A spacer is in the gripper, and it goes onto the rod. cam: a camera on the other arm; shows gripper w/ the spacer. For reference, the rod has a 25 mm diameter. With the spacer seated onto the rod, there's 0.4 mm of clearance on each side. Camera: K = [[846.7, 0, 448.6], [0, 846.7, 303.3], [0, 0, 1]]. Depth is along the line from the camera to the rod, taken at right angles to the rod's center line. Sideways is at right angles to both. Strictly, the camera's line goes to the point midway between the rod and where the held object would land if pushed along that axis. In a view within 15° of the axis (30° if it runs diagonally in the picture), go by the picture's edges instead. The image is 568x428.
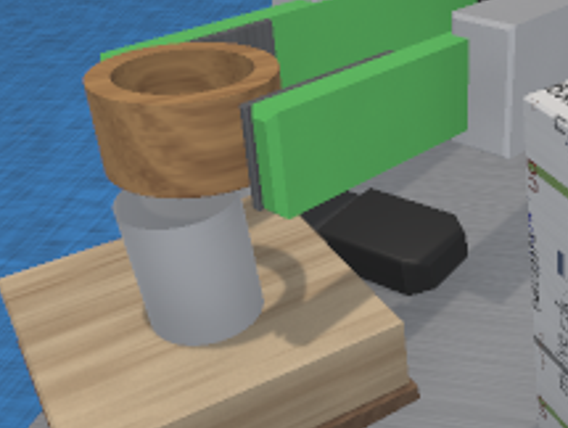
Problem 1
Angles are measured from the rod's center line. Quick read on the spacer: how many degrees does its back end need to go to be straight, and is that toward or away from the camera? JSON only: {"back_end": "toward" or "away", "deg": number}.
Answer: {"back_end": "toward", "deg": 3}
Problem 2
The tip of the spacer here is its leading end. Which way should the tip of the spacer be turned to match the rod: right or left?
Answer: Right
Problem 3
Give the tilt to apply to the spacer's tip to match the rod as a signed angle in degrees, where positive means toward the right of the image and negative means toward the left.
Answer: +4°
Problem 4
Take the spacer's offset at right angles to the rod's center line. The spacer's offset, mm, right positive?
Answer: 6 mm
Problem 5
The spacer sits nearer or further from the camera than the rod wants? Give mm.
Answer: Nearer, 2 mm.
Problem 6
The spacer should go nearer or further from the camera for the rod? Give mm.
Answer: Further, 2 mm.
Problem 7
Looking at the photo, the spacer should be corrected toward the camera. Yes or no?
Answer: No
